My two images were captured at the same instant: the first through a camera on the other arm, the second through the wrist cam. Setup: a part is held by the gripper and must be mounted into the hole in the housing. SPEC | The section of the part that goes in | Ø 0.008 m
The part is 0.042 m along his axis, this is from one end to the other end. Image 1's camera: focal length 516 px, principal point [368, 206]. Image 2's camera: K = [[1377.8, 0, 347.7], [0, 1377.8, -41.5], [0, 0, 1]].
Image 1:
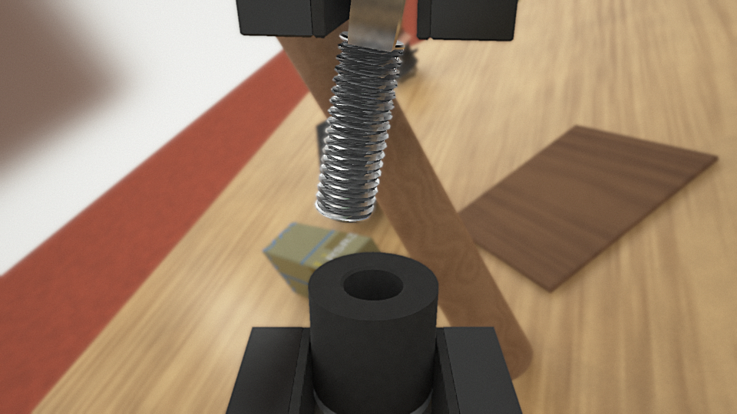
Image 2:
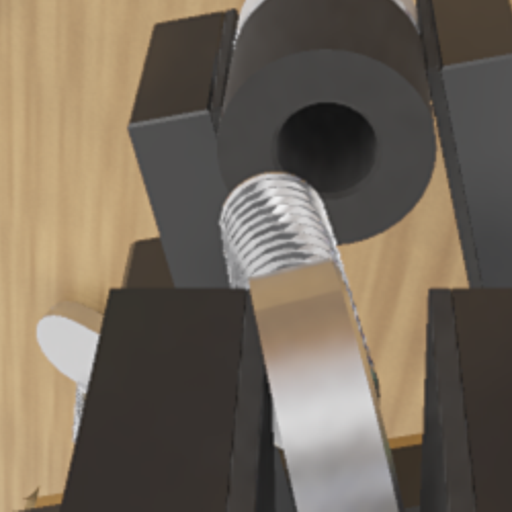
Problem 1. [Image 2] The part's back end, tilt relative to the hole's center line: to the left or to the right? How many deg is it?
right, 10 degrees
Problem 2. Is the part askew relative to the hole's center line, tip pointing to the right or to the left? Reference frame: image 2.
left
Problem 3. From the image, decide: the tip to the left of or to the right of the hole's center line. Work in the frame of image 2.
left
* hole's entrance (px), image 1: [373, 282]
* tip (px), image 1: [343, 210]
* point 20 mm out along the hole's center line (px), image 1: [373, 143]
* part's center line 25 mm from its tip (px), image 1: [377, 13]
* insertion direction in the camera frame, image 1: [0.00, 0.92, 0.39]
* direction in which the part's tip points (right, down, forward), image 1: [-0.17, 0.89, 0.42]
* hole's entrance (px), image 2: [326, 150]
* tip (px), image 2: [271, 216]
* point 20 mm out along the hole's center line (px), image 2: [323, 286]
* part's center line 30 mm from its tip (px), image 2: [341, 493]
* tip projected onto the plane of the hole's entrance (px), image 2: [277, 150]
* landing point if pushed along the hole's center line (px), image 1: [345, 279]
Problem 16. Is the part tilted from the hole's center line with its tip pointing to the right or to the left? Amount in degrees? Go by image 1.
left, 10 degrees
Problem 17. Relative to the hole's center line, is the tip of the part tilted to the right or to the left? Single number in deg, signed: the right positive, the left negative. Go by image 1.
-10
